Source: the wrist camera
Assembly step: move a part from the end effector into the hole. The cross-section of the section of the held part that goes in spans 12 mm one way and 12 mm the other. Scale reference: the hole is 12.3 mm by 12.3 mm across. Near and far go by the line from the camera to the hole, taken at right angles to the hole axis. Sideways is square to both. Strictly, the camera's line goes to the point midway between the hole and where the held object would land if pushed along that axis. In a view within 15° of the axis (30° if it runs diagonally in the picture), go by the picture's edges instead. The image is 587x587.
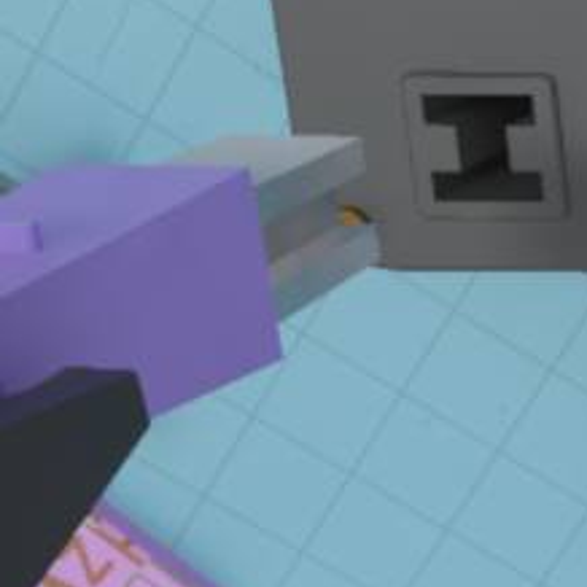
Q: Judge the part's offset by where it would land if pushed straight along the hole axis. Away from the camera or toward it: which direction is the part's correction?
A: Toward the camera.

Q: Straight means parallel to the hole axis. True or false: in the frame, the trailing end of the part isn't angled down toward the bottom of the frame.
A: False

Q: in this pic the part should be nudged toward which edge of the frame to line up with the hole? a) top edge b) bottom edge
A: b
